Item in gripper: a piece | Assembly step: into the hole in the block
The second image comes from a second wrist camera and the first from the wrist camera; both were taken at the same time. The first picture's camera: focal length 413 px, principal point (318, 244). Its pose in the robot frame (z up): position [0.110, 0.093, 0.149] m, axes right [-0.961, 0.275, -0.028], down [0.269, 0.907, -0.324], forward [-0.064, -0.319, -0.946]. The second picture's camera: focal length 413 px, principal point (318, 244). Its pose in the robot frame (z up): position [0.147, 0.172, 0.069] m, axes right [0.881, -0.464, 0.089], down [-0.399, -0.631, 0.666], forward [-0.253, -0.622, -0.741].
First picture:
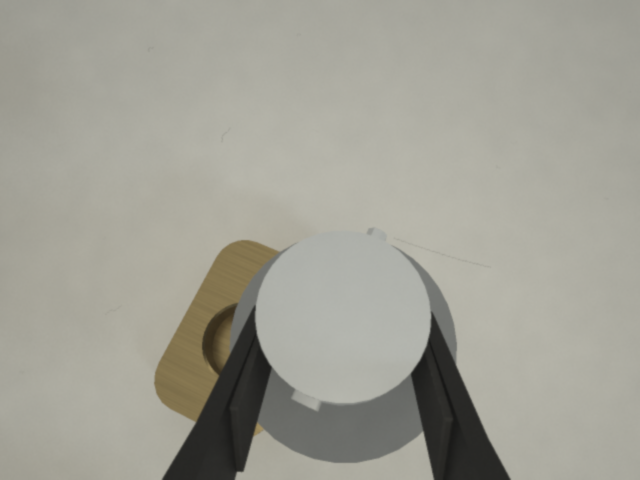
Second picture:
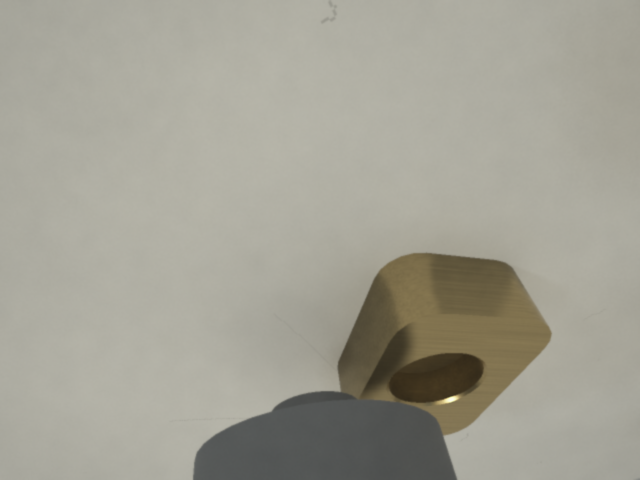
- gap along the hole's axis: 0.0034 m
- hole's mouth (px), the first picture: (242, 342)
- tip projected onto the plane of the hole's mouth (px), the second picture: (314, 398)
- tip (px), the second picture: (315, 411)
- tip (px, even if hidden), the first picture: (341, 351)
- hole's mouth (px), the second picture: (436, 381)
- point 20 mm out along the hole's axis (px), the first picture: (227, 334)
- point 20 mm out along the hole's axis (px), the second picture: (464, 467)
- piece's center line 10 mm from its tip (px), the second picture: (320, 455)
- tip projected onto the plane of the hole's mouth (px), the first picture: (341, 352)

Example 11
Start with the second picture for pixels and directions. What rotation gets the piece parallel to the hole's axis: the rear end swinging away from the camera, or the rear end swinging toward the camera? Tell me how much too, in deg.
4° toward

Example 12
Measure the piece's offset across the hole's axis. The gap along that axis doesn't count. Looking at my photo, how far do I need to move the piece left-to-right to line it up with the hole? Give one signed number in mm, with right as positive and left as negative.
+30.6 mm

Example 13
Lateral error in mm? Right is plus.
-30.6 mm
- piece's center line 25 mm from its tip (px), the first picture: (341, 335)
